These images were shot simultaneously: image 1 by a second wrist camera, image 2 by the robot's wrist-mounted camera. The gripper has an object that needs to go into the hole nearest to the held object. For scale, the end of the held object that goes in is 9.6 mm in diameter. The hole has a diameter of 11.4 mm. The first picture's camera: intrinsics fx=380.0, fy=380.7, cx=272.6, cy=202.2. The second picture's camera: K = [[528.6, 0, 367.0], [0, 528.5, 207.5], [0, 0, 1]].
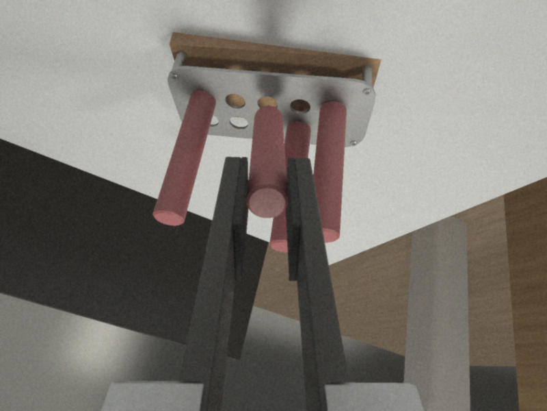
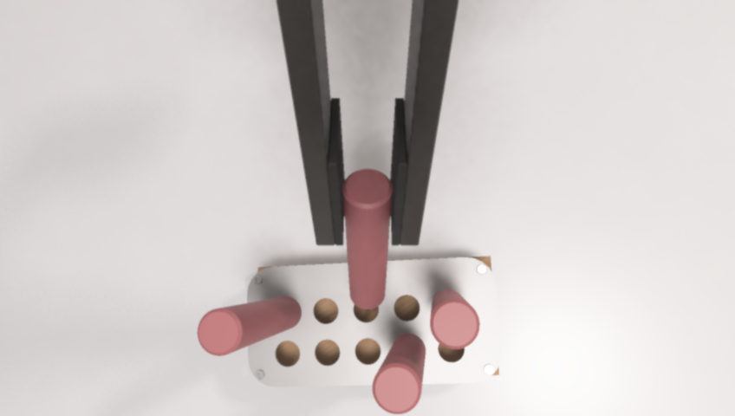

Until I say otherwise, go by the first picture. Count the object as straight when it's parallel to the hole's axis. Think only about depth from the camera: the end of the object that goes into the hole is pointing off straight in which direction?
Away from the camera

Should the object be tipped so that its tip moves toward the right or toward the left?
Its tip should move toward the right.

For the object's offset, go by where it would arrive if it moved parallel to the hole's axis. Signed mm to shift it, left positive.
1 mm

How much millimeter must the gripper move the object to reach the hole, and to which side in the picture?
1 mm to the left
